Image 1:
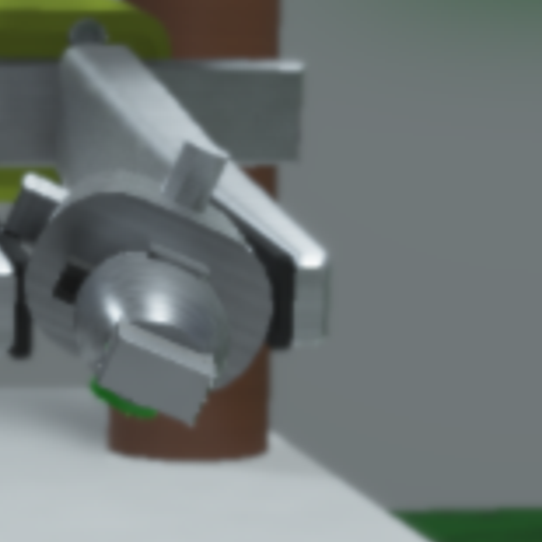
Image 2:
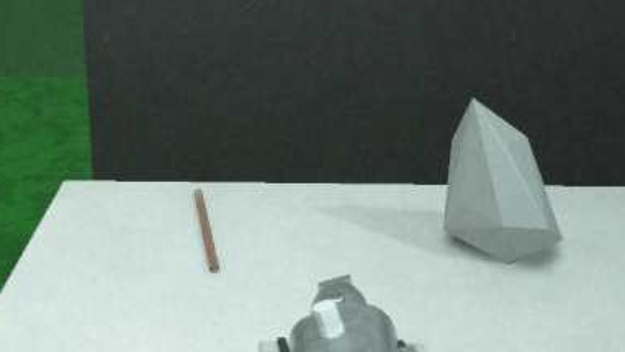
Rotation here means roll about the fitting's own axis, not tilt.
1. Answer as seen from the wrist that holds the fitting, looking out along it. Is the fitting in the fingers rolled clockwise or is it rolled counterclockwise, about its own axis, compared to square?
counterclockwise
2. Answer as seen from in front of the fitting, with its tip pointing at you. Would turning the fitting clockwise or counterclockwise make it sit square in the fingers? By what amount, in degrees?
23° counterclockwise
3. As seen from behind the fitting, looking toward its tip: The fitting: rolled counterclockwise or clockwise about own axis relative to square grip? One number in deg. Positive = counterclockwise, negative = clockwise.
23
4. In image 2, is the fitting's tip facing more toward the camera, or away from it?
away
